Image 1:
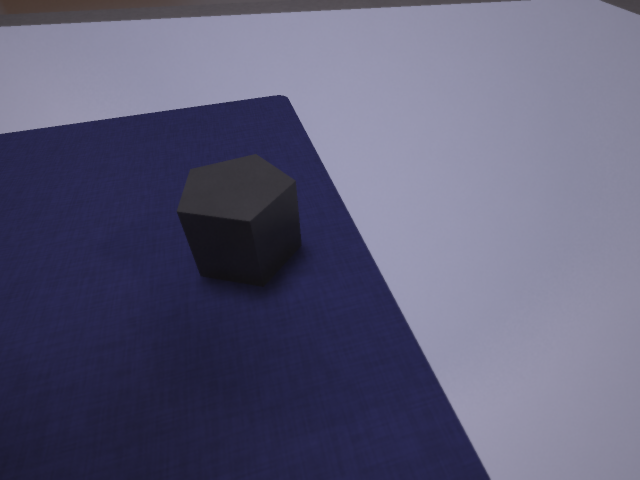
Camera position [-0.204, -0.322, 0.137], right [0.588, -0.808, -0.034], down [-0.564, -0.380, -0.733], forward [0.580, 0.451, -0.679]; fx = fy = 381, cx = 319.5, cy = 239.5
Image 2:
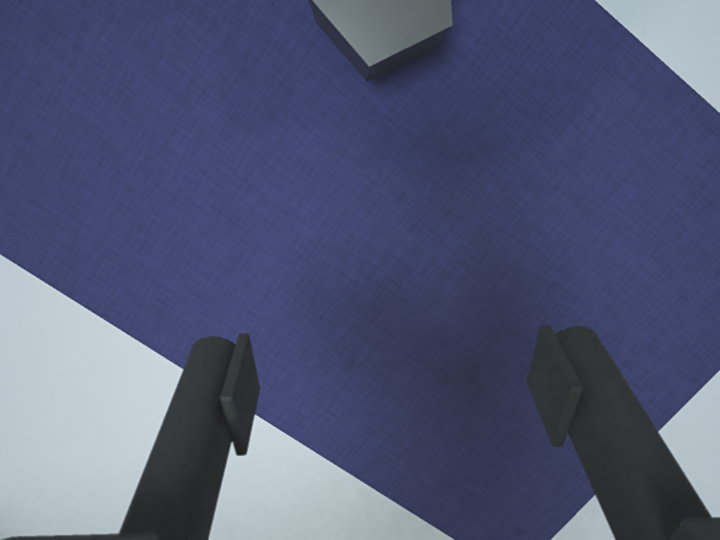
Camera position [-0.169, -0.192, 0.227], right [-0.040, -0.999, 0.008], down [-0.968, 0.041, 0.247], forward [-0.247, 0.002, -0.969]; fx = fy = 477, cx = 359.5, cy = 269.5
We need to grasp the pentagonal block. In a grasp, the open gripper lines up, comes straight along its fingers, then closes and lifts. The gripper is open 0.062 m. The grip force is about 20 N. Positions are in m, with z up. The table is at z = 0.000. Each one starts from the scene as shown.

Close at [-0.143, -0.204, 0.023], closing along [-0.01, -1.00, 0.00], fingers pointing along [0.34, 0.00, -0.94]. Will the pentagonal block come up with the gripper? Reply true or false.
false

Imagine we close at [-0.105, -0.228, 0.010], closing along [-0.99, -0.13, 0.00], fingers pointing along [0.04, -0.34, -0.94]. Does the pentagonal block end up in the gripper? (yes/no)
yes

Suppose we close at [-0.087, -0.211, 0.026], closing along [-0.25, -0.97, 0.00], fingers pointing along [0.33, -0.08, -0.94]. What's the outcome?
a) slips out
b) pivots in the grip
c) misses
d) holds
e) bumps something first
d

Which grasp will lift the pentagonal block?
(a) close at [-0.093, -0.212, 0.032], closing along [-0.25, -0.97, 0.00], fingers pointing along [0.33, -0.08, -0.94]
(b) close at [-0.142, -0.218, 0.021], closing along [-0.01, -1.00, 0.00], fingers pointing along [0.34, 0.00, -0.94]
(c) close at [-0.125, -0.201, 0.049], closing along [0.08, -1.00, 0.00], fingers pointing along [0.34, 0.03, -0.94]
(a)

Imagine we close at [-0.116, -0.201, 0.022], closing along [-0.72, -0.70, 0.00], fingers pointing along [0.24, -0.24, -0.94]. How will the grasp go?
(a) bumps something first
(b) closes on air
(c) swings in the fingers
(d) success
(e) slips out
d

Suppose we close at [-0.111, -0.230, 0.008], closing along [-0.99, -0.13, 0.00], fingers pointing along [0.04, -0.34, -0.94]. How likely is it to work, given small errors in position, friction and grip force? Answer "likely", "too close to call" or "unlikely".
likely

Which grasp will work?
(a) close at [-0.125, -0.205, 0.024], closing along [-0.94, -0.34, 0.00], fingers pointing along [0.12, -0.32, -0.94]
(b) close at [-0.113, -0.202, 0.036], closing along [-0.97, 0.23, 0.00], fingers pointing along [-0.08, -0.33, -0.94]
(b)
